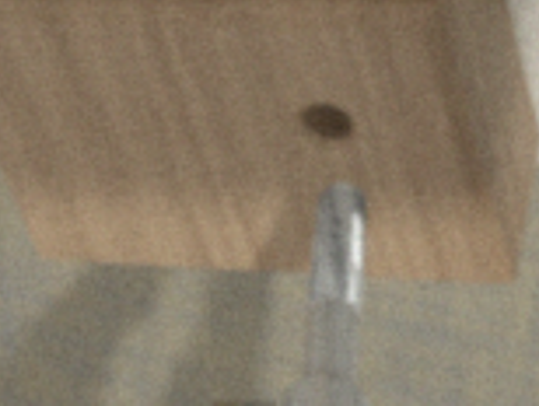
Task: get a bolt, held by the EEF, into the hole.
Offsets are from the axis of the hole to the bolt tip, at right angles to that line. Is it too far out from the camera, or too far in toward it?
Too far in toward the camera, 3.6 mm.

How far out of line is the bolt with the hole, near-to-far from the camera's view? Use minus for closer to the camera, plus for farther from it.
-3.6 mm

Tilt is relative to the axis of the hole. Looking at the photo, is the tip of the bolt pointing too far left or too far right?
It's pointing too far left.

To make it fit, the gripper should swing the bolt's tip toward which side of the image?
Right

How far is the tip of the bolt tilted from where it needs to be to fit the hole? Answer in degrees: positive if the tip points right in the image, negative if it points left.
-7.5°

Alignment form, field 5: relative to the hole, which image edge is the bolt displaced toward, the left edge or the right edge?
Right edge

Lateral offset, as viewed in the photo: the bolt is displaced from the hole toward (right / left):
Right

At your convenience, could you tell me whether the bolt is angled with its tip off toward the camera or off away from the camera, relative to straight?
Away
